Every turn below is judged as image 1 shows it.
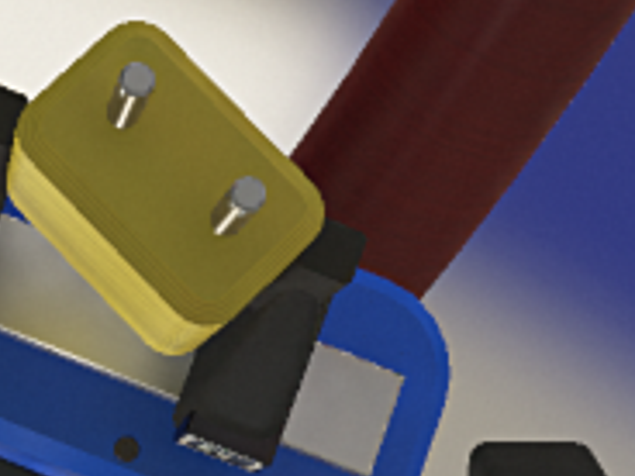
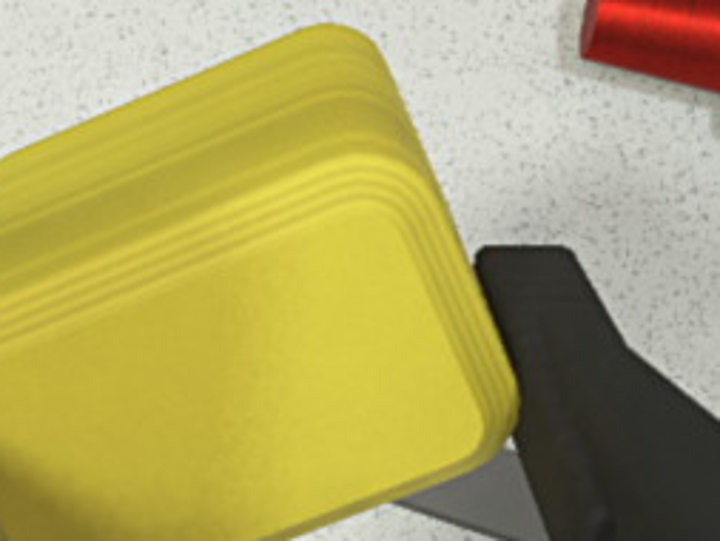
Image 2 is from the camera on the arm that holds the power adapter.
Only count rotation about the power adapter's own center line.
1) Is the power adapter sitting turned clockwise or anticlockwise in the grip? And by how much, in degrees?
Clockwise, 25°
